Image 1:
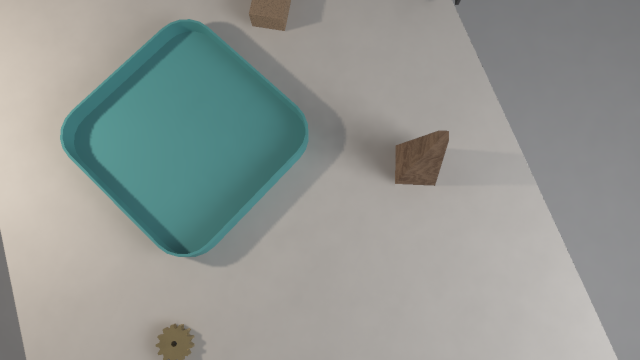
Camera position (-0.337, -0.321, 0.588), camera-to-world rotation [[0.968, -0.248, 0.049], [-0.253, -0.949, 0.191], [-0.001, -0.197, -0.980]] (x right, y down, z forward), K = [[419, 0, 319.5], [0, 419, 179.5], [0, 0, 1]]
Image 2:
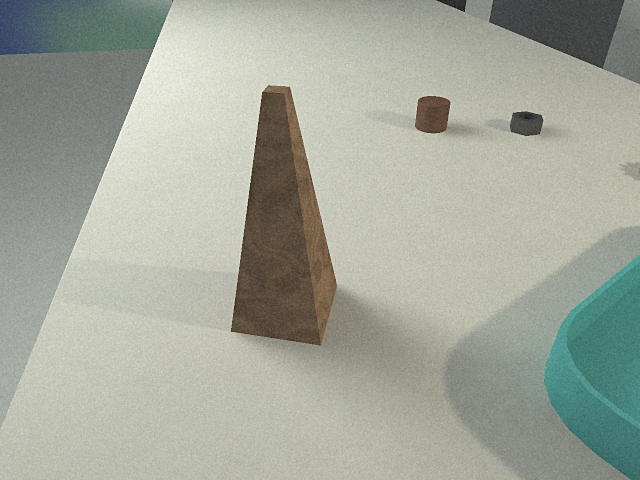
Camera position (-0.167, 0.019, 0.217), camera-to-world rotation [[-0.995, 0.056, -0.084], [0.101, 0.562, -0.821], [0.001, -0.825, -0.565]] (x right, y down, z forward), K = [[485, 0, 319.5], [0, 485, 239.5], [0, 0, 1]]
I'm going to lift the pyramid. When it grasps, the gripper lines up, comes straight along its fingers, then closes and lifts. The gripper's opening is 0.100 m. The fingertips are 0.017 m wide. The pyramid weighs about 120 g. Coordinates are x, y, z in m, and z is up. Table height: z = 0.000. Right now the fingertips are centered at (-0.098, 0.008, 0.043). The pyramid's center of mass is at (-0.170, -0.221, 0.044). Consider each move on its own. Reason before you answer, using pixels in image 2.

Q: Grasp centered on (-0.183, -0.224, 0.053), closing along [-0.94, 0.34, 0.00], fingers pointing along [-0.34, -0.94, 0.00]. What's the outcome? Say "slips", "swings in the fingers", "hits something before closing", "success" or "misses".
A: Open fingertips: (229, 226) and (388, 248)
Their height above the table: 0.053 m
Way in: clear.
The fingers overlap it by 0.030 m from their tips.
Width at the pads: 0.042 m
Once gripped, the pads press on it about 10° from head-on.
Weight: about 120 g
Center of mass: (284, 253)
The pads can hold that.
Answer: success

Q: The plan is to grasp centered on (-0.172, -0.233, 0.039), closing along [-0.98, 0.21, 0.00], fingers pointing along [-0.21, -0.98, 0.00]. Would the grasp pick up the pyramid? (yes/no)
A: Open fingertips: (211, 243) and (366, 253)
Their height above the table: 0.039 m
Way in: clear.
The fingers overlap it by 0.038 m from their tips.
Width at the pads: 0.049 m
Once gripped, the pads press on it about 10° from head-on.
Weight: about 120 g
Center of mass: (284, 253)
The pads can hold that.
Answer: yes

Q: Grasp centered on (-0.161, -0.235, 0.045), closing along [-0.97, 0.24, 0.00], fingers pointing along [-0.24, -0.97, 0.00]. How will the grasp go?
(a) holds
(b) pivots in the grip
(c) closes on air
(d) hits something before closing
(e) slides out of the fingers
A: Open fingertips: (193, 233) and (348, 246)
Their height above the table: 0.045 m
Way in: clear.
The fingers overlap it by 0.036 m from their tips.
Width at the pads: 0.045 m
Once gripped, the pads press on it about 10° from head-on.
Weight: about 120 g
Center of mass: (284, 253)
The pads can hold that.
Answer: a

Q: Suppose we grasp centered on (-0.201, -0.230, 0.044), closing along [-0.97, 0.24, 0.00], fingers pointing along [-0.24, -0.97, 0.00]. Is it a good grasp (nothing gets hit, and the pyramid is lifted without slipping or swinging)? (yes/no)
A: Open fingertips: (256, 235) and (414, 248)
Their height above the table: 0.044 m
Way in: a finger hits the pyramid at (241, 283).
Answer: no

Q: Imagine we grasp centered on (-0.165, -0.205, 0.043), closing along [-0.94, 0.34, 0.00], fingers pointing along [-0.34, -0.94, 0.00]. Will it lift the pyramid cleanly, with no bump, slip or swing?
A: Open fingertips: (199, 258) and (363, 284)
Their height above the table: 0.043 m
Way in: clear.
The fingers overlap it by 0.008 m from their tips.
Width at the pads: 0.045 m
Once gripped, the pads press on it about 10° from head-on.
Weight: about 120 g
Center of mass: (284, 253)
The pads can hold that.
Answer: Yes
